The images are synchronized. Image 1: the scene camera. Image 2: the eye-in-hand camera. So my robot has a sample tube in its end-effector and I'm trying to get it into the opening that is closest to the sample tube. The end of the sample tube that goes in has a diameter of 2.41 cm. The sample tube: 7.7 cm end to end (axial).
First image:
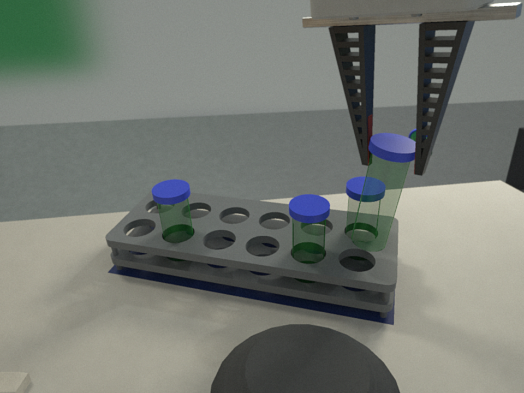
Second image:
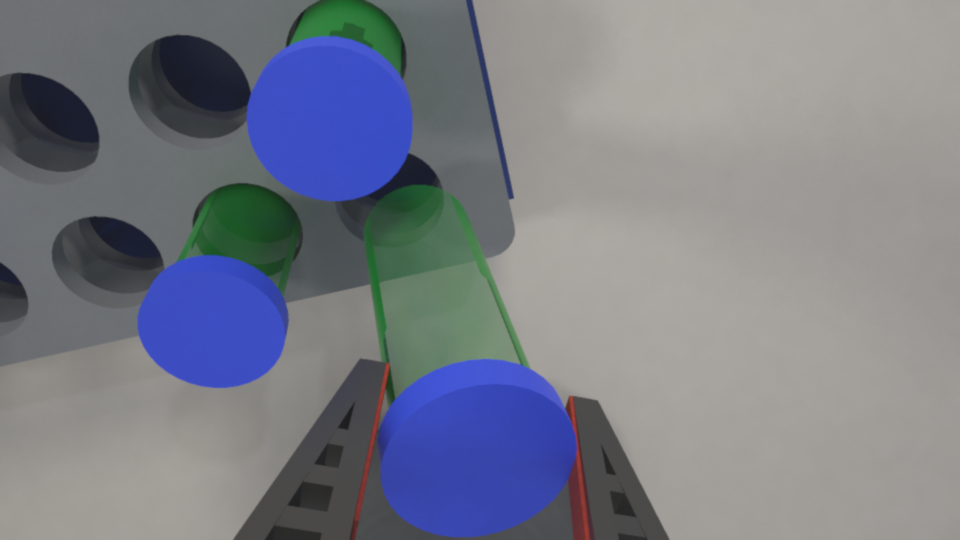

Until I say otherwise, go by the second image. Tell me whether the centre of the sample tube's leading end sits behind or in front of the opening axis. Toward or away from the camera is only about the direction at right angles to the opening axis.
in front
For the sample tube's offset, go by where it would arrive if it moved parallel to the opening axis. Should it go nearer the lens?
No
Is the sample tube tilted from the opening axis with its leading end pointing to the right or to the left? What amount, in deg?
left, 6 degrees
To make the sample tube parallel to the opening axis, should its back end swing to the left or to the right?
left
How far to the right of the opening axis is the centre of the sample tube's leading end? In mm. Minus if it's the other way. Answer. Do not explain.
7
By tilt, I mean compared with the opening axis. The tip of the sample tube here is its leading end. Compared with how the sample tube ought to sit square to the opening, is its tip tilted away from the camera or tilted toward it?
Away from the camera
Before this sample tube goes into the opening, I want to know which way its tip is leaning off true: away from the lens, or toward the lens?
Away from the lens
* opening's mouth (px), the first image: [356, 259]
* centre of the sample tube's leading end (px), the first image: [368, 241]
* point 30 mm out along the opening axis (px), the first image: [360, 226]
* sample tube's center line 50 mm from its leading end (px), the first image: [384, 180]
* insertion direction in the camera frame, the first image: [0.04, 0.86, 0.51]
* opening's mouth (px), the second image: [389, 200]
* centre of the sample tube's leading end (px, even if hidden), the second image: [417, 232]
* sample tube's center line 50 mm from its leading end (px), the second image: [451, 359]
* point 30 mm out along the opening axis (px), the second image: [386, 261]
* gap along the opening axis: 18 mm
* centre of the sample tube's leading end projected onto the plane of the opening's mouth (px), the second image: [416, 197]
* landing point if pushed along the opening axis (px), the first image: [365, 261]
